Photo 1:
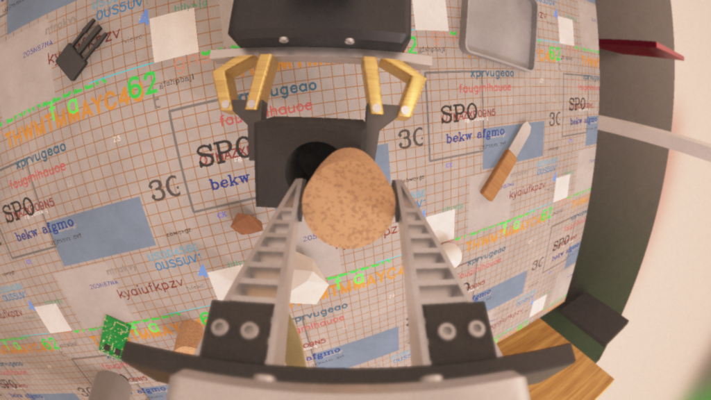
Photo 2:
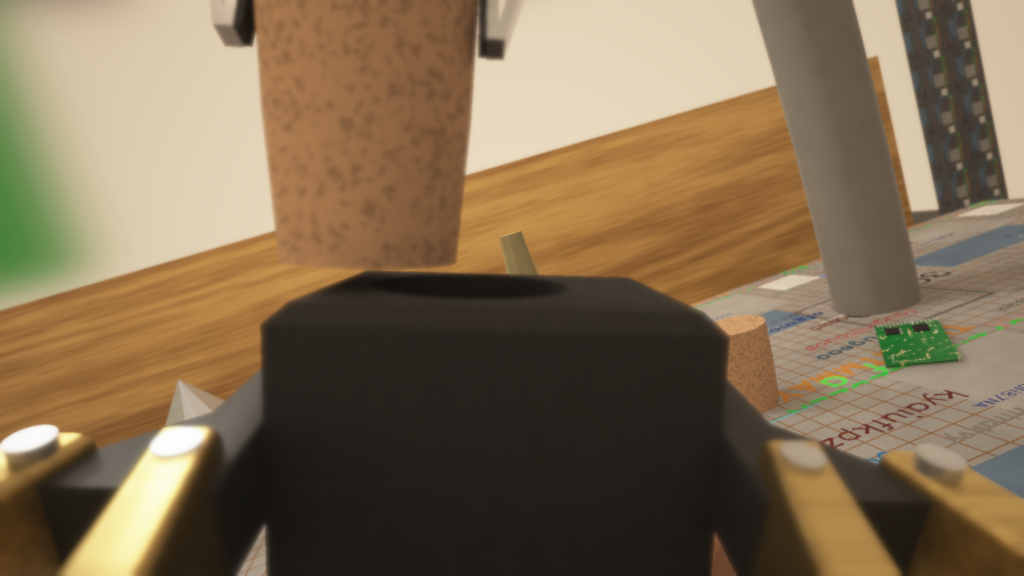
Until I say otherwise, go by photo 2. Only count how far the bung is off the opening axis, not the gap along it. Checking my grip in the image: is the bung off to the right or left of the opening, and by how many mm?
Left, 16 mm

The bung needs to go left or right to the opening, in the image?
Right
